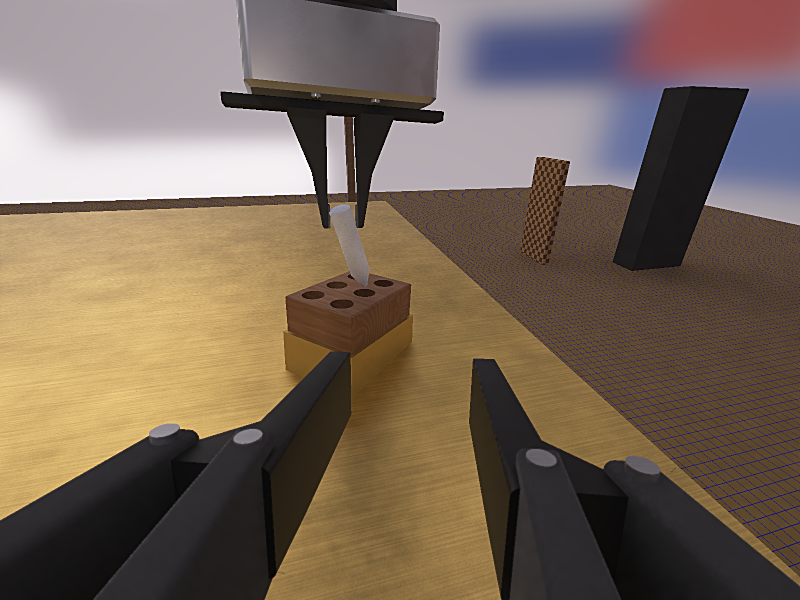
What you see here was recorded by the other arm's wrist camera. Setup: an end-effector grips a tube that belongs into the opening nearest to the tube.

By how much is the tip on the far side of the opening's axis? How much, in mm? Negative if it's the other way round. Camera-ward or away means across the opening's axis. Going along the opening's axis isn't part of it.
0
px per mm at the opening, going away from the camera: 0.5
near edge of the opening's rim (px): (364, 296)
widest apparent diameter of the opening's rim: 22 px
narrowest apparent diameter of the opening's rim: 8 px
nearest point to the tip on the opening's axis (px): (364, 285)
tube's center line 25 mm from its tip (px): (355, 258)
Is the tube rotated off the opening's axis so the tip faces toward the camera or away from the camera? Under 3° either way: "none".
away
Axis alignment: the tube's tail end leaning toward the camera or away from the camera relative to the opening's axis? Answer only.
toward
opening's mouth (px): (364, 292)
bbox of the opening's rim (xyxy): [353, 288, 375, 296]
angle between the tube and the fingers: 23°
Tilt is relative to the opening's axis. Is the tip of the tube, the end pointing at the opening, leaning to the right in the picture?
Yes
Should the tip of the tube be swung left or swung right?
It should be swung left.
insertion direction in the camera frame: [-0.05, 0.92, 0.40]
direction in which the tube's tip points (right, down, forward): [0.21, 0.77, 0.60]
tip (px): (364, 285)
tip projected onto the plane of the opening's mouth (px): (364, 293)
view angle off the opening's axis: 68°
